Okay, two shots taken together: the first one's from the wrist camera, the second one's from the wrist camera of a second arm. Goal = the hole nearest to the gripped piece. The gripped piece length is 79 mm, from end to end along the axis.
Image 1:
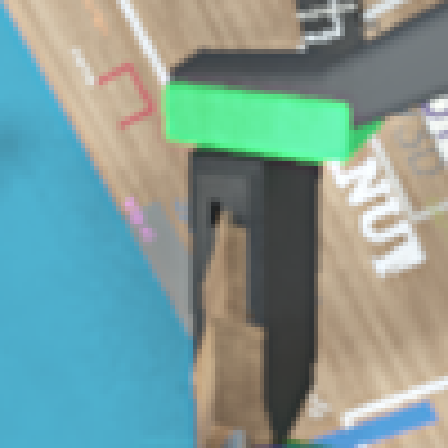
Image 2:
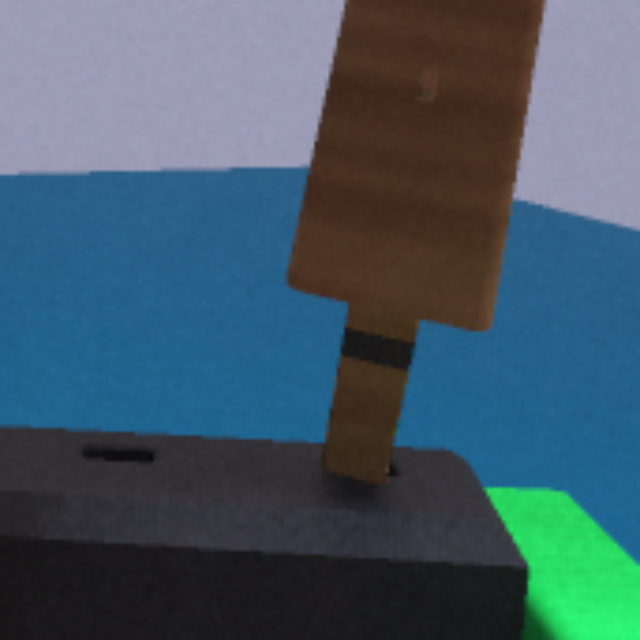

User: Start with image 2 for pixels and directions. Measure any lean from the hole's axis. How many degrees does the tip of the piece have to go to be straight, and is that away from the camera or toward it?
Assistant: 16.6°, toward the camera

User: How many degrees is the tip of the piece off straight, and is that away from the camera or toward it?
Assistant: 16.6°, away from the camera

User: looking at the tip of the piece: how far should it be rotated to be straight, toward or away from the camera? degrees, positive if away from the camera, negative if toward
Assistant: -16.6°

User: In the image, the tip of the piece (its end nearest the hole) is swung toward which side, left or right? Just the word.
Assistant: left

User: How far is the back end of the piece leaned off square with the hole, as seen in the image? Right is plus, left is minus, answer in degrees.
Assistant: 4.3°

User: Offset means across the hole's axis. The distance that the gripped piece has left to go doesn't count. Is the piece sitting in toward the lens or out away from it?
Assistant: in

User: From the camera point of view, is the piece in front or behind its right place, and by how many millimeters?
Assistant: In front, 2 mm

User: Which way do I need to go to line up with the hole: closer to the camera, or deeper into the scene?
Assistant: Deeper into the scene.

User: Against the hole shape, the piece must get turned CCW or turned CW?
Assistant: CCW
